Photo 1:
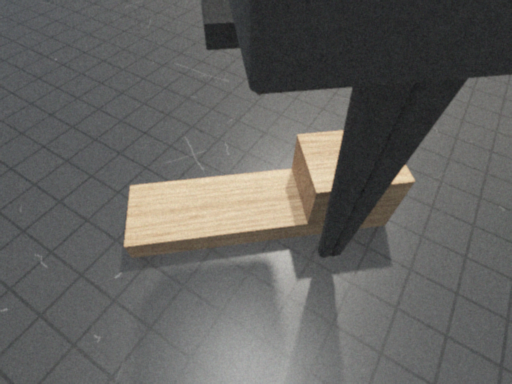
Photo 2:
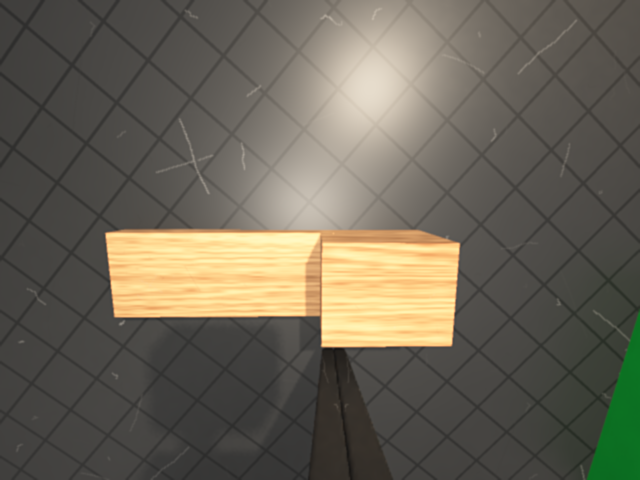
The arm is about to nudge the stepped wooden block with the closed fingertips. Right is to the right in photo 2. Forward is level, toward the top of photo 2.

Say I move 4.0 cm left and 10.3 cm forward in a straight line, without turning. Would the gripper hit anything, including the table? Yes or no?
Yes
